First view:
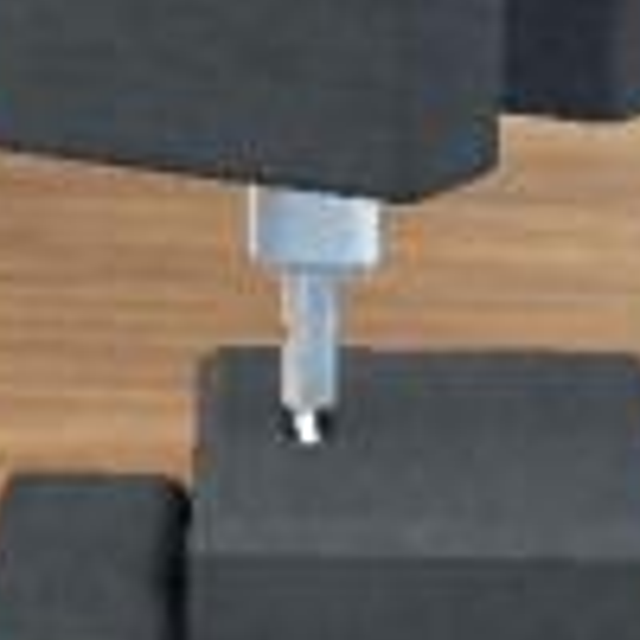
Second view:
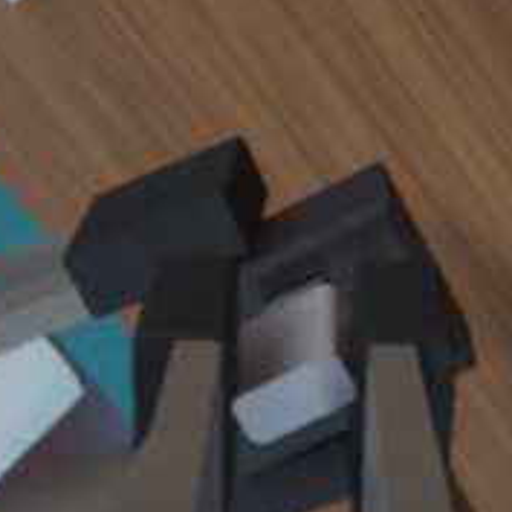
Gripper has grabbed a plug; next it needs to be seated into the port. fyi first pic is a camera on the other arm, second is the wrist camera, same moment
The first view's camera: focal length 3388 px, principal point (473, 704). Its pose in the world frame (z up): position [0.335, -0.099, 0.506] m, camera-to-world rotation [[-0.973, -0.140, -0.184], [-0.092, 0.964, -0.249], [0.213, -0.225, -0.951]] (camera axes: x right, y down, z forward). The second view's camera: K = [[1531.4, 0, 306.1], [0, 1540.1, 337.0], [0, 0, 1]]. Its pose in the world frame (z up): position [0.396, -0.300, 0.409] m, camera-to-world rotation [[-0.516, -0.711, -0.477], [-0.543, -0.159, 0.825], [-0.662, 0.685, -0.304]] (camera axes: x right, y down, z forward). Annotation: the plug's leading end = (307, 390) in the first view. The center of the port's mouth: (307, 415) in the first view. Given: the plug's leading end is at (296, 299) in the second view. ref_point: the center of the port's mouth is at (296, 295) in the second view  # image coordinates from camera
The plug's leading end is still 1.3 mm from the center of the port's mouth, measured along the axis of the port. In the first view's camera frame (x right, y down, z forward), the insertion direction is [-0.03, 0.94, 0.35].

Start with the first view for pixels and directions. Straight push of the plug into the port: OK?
Yes. It's lined up and straight, so push it straight in.
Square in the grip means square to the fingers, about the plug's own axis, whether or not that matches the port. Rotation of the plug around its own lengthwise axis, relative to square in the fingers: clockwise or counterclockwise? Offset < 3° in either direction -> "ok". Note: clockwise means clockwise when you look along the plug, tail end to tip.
counterclockwise
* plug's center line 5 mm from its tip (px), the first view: (310, 288)
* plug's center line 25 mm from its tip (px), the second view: (294, 393)
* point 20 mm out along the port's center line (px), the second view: (294, 366)
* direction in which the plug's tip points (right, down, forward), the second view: [0.00, -0.40, 0.92]
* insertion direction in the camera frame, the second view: [0.00, -0.39, 0.92]
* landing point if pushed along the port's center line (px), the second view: (296, 295)
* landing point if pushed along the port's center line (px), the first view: (307, 415)
